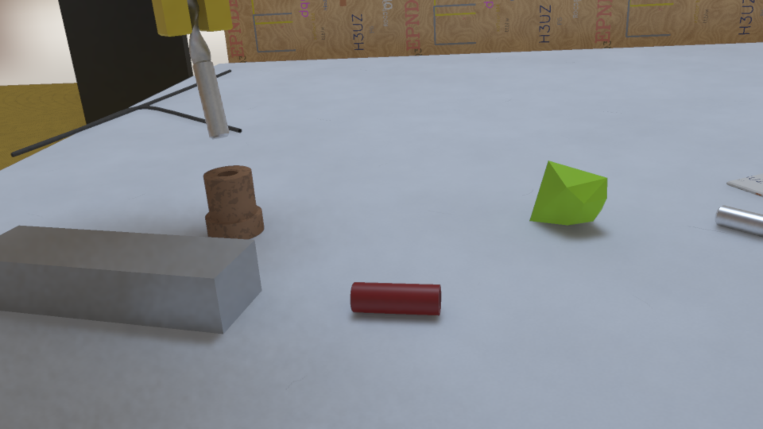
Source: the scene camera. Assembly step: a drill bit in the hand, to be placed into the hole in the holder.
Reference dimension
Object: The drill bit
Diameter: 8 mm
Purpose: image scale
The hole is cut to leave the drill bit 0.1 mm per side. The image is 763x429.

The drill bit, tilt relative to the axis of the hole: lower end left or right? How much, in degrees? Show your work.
Lower end at (220, 137)
50 mm back along its center line: (190, 12)
If it were straight, that would be at (199, 6)
The difference has a component of 10.8 px left
At about 2.71 px/mm, that's 10.8 / 2.71 = 4.0 mm
Its rear end leans asin(4.0 / 50) = 5° that way, so its lower end points right
Answer: 5 deg right
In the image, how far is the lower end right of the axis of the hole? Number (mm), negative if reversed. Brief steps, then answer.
Lower end at (220, 137), hole at (227, 172)
Gap along the axis ≈ 14.5 mm
Pushed straight in, it lands at (225, 172)
Its miss has a component of 2.0 px left
Scale that way ≈ 2.54 px/mm
Offset = 2.0 / 2.54 = 0.8 mm
Answer: -0.8
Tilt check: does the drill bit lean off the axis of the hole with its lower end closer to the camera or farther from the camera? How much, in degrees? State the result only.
20 deg closer
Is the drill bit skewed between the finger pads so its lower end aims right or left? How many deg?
0 deg
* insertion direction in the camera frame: [0.06, 0.93, 0.37]
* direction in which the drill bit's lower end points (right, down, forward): [0.22, 0.97, 0.06]
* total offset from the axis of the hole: 1.3 mm
